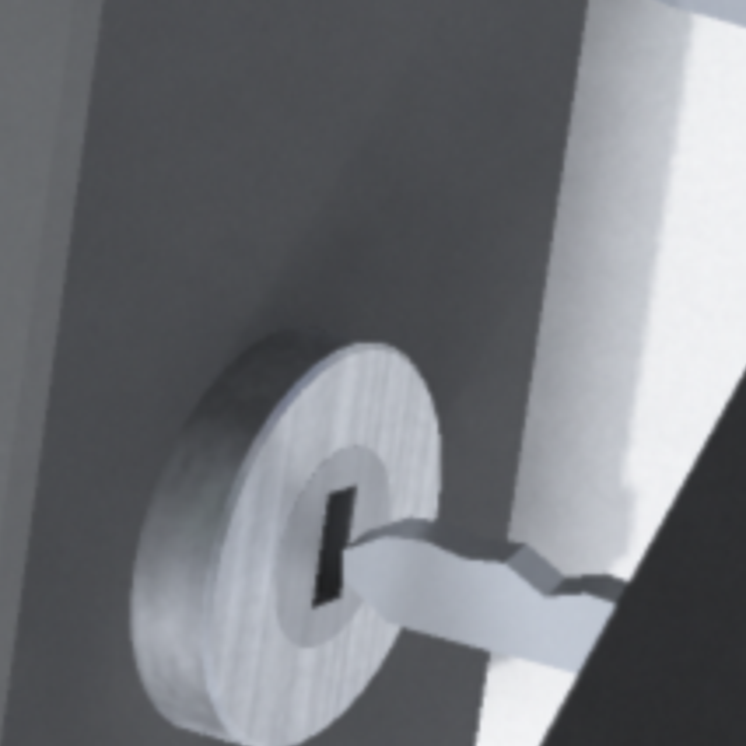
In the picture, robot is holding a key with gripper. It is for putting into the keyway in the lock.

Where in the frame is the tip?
(354, 554)
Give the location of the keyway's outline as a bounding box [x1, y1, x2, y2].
[310, 483, 357, 609]
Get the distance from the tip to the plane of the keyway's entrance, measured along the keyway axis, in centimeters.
0.18
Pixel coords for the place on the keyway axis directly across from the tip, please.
(359, 553)
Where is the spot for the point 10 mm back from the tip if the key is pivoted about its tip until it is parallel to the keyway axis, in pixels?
(501, 593)
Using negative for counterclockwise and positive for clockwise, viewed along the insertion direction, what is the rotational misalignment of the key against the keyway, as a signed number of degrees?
-17°
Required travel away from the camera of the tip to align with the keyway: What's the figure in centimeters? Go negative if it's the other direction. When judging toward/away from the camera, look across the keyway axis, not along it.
0.05
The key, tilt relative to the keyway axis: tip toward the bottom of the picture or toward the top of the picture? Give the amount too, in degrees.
0 degrees
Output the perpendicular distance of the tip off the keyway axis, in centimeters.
0.06
